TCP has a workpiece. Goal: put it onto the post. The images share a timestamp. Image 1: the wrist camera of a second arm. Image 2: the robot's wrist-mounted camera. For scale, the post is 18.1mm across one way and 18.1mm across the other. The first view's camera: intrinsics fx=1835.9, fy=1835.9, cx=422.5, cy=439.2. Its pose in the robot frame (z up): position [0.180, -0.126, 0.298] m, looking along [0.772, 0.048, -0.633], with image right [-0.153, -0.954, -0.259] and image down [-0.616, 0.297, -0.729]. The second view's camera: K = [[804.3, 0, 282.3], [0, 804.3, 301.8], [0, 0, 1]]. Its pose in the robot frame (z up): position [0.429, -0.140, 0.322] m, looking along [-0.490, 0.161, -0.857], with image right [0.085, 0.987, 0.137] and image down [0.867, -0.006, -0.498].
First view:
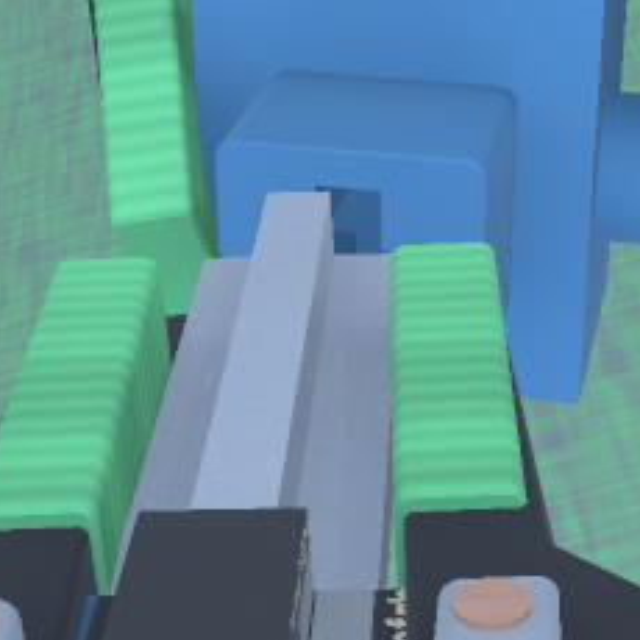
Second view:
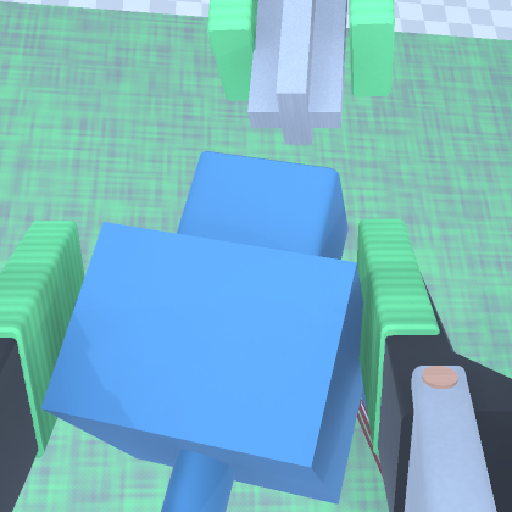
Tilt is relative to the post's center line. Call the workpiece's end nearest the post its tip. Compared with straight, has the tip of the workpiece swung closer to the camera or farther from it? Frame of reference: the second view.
closer
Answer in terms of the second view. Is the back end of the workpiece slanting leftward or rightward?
It slants leftward.
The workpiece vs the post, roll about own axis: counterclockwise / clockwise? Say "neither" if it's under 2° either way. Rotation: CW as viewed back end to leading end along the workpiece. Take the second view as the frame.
Counterclockwise
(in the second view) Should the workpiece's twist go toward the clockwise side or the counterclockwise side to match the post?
clockwise
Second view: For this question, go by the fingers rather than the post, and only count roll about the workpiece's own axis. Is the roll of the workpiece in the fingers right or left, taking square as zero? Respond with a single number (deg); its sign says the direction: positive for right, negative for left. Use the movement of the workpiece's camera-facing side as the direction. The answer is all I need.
-9
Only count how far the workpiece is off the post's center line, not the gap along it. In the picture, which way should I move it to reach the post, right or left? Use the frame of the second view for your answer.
right
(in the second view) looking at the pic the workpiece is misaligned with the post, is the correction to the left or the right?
to the right
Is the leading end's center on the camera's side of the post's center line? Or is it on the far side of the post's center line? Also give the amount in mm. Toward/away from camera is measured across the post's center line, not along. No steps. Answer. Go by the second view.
Far side, 5.9 mm
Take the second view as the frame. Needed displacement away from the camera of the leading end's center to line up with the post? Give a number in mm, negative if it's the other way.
-5.9
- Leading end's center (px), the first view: (349, 278)
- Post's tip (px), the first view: (305, 284)
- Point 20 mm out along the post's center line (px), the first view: (320, 199)
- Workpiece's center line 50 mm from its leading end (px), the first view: (438, 107)
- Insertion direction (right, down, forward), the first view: [-0.02, 0.50, -0.87]
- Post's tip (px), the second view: (294, 120)
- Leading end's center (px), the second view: (278, 192)
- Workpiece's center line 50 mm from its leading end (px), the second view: (213, 439)
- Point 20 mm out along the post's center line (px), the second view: (288, 211)
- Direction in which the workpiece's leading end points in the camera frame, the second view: [0.23, -0.92, 0.31]
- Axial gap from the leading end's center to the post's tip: 13.1 mm
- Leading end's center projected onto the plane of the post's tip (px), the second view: (282, 135)
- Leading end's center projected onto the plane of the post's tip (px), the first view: (341, 337)
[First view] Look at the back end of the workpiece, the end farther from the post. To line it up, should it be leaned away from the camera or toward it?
Away
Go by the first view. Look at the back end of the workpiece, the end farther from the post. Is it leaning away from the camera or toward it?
Toward it
